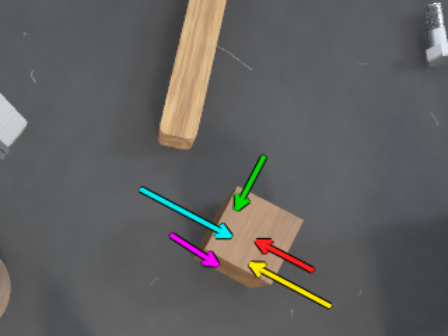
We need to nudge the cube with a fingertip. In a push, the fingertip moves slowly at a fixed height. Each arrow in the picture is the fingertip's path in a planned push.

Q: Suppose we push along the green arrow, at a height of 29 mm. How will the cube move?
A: It slides, and turns counterclockwise by about 25° (seen from above).
